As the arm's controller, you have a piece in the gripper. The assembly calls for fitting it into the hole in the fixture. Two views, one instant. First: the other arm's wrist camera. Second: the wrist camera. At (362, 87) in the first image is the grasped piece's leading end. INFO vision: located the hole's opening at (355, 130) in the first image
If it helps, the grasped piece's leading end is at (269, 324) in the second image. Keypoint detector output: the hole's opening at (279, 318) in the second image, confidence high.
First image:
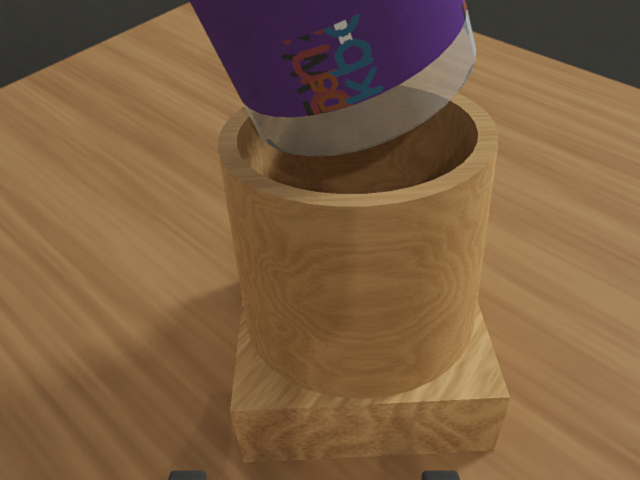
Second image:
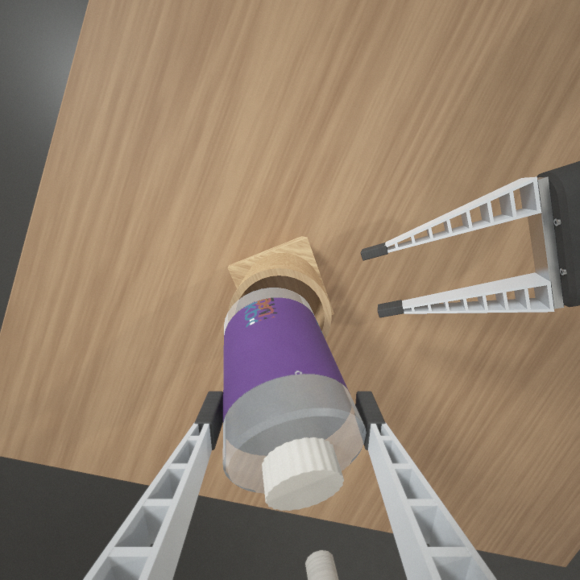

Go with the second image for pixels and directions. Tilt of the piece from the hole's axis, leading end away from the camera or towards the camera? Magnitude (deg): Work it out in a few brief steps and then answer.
Leading end at (269, 324)
50 mm back along its center line: (281, 381)
If it were straight, that would be at (262, 363)
The difference has a component of 18.2 px away from the camera
At about 1.61 px/mm, that's 18.2 / 1.61 = 11.3 mm
Its back end leans asin(11.3 / 50) = 13° that way, so its leading end points towards the camera
Answer: 13° towards
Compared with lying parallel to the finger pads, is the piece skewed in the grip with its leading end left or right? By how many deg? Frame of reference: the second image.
11° left
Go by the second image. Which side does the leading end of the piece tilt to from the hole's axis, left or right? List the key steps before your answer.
Leading end at (269, 324)
50 mm back along its center line: (281, 381)
If it were straight, that would be at (262, 363)
The difference has a component of 21.5 px right
At about 1.86 px/mm, that's 21.5 / 1.86 = 11.6 mm
Its back end leans asin(11.6 / 50) = 13° that way, so its leading end points left
Answer: left
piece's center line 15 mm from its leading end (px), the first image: (344, 38)
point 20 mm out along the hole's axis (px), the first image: (354, 59)
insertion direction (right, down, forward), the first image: [0.06, 0.80, 0.59]
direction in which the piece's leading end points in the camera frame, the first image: [0.36, 0.69, 0.63]
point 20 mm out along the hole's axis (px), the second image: (278, 330)
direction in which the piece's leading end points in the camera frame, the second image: [-0.20, -0.52, 0.83]
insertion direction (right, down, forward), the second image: [0.00, -0.29, 0.96]
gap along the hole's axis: 9.6 mm
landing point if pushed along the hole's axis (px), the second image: (270, 318)
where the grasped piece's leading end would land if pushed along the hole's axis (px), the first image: (362, 119)
